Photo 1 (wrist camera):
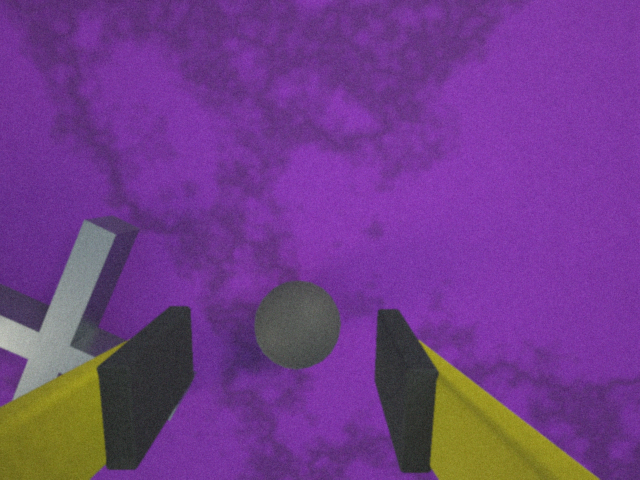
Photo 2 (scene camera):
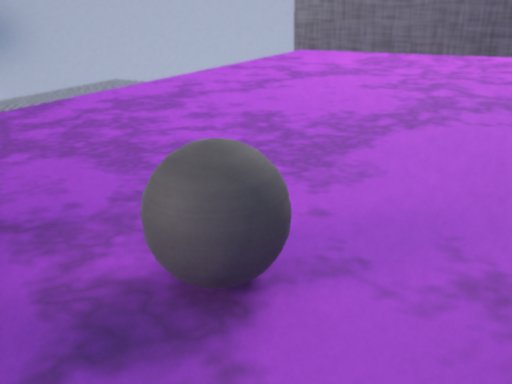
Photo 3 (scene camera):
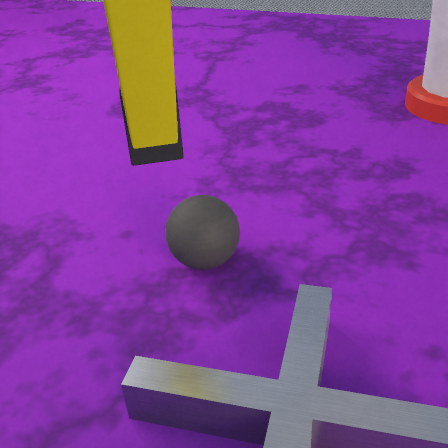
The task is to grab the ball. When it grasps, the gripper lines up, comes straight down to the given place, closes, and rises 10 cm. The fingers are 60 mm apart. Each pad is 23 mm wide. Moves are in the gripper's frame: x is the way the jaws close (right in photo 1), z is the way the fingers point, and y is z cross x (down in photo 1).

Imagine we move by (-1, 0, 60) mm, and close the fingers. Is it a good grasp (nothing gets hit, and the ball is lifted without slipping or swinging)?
No

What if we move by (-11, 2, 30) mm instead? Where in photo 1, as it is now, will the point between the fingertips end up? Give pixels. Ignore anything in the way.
(265, 315)

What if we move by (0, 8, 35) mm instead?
(292, 325)

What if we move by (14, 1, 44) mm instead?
(324, 302)

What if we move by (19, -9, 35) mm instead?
(337, 287)
